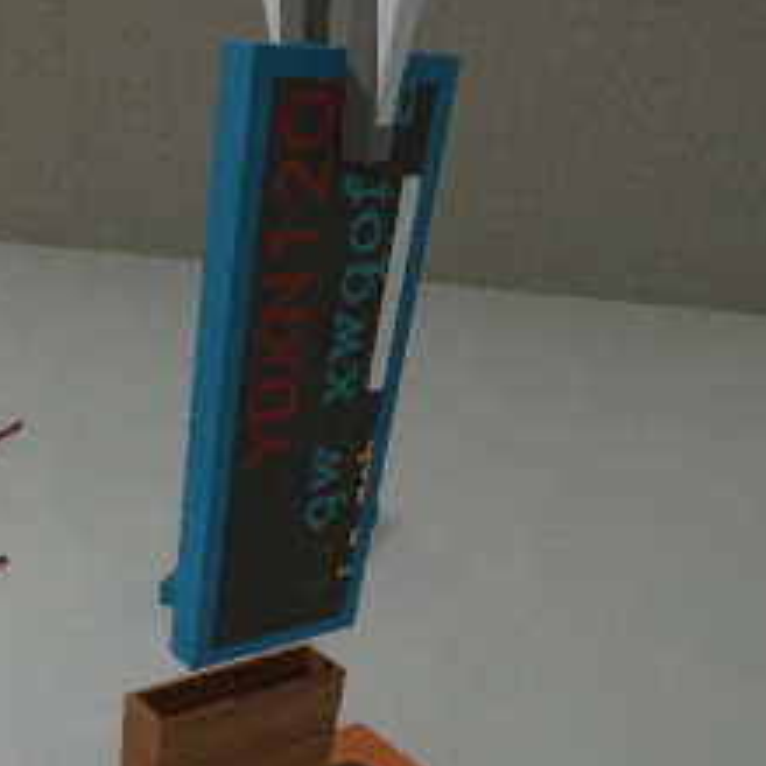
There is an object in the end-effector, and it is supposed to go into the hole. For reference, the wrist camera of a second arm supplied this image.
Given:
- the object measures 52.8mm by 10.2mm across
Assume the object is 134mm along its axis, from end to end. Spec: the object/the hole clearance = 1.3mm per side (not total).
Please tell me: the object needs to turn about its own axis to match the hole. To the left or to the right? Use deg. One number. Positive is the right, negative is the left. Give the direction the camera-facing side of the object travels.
0
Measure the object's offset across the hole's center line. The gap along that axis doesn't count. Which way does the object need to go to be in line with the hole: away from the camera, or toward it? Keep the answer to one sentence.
It needs to go toward the camera.
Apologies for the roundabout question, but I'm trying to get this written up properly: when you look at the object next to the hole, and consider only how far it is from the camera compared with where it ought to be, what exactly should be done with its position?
Move it closer to the camera
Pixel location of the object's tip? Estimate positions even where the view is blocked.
[264, 640]
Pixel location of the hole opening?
[239, 680]
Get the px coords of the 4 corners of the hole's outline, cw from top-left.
[136, 694], [306, 646], [335, 667], [163, 719]
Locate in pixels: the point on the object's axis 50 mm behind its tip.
[290, 457]
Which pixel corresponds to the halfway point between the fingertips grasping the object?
[331, 154]
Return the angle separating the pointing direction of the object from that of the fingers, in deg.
6°
